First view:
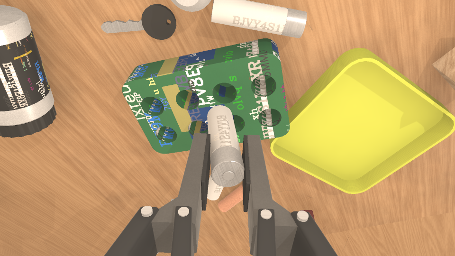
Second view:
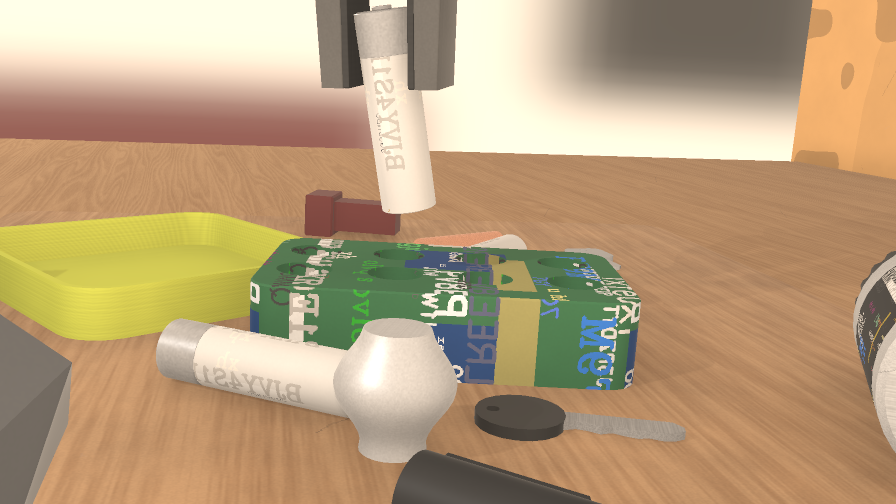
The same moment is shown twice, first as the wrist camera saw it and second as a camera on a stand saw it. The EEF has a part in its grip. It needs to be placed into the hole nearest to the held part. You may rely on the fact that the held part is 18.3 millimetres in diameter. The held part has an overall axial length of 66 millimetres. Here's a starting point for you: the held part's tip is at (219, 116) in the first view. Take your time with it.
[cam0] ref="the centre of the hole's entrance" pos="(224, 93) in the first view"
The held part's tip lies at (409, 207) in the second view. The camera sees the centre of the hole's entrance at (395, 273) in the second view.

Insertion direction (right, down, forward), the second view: [-0.06, 0.98, 0.20]

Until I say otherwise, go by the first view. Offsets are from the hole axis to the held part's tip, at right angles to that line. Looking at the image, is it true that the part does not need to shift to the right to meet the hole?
No

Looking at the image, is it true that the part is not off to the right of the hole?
Yes

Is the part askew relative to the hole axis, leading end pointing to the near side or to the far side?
Far side

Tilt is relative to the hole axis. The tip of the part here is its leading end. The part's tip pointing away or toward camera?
away
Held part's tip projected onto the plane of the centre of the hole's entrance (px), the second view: (406, 270)
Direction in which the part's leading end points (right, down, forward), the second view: [0.12, 0.95, 0.29]

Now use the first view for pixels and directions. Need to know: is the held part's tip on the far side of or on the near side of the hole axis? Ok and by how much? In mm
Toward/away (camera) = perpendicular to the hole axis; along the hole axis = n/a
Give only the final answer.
6 mm to the far side
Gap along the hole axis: 22 mm
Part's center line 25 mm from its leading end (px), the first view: (222, 134)
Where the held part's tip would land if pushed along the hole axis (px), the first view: (221, 99)
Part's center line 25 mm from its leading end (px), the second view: (399, 134)
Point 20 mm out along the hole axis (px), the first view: (222, 108)
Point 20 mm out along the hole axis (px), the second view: (397, 214)
